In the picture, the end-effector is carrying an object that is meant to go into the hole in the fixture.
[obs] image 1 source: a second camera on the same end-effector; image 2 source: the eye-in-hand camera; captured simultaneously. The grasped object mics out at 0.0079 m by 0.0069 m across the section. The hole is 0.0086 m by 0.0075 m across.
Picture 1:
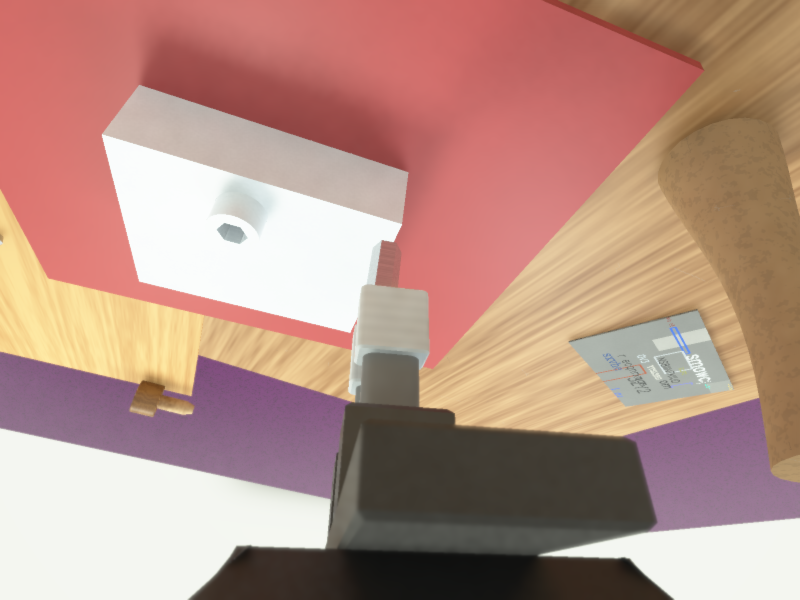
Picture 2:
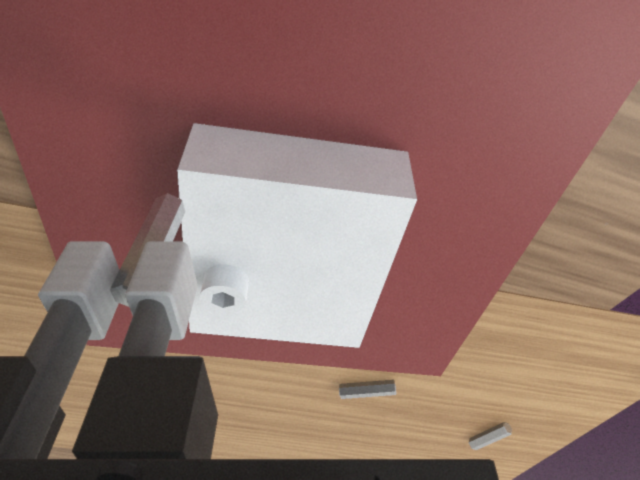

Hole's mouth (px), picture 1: (232, 233)
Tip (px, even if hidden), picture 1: (387, 249)
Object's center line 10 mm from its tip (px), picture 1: (383, 276)
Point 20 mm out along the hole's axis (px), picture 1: (208, 292)
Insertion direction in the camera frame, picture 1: [0.09, -0.82, 0.57]
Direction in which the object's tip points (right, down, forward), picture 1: [0.08, -0.76, 0.64]
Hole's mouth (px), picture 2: (222, 300)
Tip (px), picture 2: (171, 203)
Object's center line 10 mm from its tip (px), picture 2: (158, 231)
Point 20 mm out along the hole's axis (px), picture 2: (212, 355)
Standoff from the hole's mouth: 1.3 mm
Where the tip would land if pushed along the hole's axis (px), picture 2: (172, 200)
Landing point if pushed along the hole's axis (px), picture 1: (387, 245)

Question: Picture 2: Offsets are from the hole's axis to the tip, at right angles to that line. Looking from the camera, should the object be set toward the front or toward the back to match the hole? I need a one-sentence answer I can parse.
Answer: It should be set toward the back.

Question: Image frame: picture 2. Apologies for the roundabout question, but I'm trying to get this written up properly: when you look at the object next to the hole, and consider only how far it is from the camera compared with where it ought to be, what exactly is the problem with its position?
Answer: It's too close to the camera

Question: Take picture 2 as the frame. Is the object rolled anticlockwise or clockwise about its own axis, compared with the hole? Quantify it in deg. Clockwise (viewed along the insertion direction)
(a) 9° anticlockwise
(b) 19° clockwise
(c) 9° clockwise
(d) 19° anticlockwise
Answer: a

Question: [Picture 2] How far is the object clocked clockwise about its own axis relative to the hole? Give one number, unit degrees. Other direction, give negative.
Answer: -9

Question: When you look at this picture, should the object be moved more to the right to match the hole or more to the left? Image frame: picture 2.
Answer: right

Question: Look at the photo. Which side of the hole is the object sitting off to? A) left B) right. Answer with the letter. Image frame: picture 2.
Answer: A
